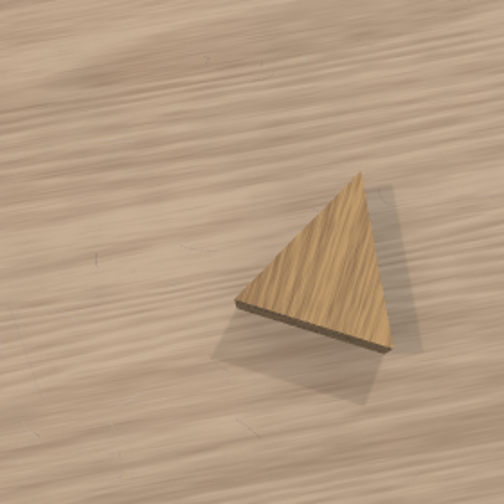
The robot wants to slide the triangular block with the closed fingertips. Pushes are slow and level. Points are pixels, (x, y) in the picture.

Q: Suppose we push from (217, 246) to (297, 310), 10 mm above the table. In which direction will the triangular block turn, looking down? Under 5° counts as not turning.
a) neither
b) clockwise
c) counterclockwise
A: c
